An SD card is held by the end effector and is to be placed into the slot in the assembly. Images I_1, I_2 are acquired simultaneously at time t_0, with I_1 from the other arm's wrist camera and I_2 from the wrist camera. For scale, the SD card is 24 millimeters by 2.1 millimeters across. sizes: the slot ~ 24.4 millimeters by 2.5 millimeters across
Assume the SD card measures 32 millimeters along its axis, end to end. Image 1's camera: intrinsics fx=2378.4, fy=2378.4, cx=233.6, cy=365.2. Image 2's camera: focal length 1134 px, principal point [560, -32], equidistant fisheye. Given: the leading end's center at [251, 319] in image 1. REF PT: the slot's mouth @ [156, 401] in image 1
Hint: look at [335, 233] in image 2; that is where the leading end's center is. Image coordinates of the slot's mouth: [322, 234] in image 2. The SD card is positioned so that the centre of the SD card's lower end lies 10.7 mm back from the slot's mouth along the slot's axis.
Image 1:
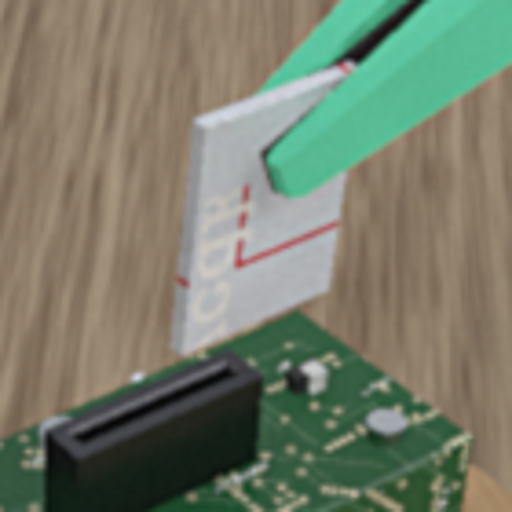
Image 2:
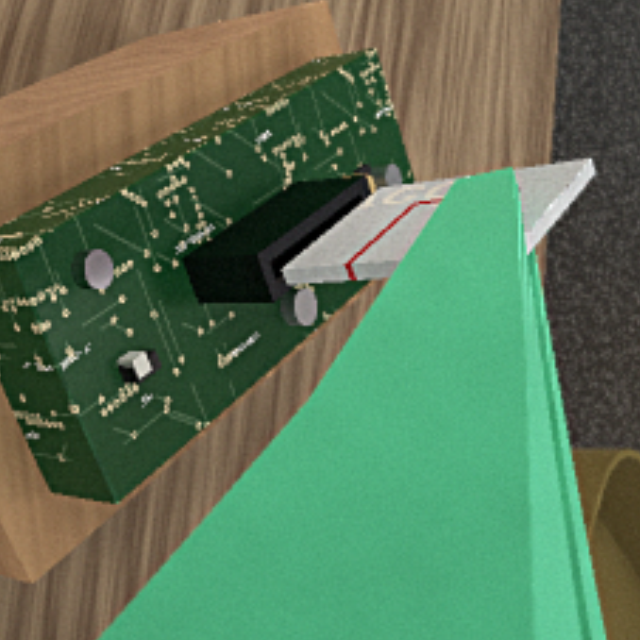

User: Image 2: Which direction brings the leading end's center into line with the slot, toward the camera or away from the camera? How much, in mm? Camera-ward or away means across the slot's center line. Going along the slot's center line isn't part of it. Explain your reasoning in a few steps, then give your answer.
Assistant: Image 2: leading end at [335, 233], slot at [322, 234]
Image 1: leading end at [251, 319], slot at [156, 401]
Let g be the gap along the axis, d the offset away from image 2's camera, and s the offset downward in image 2
s ≈ 0.0 mm
In image 2 it looks 1.6 mm out along the axis: 0.8 g + 0.6 d = 1.6
In image 1 it looks 11.0 mm across the axis (right is positive): -0.95 d - 0.31 s = 11.0
Solving: g = 10.7 mm, d = -11.6 mm
So: Away, 11.6 mm

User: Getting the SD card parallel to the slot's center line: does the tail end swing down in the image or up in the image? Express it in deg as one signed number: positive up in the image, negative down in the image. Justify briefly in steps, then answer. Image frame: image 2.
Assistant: Leading end at [335, 233]
30 mm back along its center line: [542, 210]
If it were straight, that would be at [547, 215]
The difference has a component of 5.2 px up in the image
At about 8.71 px/mm, that's 5.2 / 8.71 = 0.6 mm
Its tail end leans asin(0.6 / 30) = 1° that way, so its leading end points down in the image
So: -1

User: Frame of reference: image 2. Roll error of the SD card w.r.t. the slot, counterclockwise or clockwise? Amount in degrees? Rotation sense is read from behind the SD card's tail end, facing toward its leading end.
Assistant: Counterclockwise, 2°
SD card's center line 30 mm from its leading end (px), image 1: [277, 107]
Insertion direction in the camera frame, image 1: [-0.06, 0.80, 0.60]
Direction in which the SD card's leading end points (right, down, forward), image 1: [-0.10, 0.79, 0.60]
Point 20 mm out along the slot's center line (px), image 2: [444, 225]
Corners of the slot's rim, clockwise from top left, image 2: [272, 263], [363, 193], [367, 209], [277, 280]
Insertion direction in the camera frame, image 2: [-0.90, 0.18, 0.39]
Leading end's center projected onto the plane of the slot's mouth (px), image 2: [271, 238]
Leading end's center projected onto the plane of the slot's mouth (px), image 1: [245, 388]
